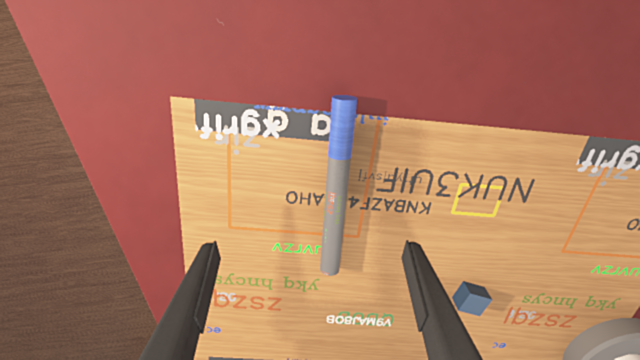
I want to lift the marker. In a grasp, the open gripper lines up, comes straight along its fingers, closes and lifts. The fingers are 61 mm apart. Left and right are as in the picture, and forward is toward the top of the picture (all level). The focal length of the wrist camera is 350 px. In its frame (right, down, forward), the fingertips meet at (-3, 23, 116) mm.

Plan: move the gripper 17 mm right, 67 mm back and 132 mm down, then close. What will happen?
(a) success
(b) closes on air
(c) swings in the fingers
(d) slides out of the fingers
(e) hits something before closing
a
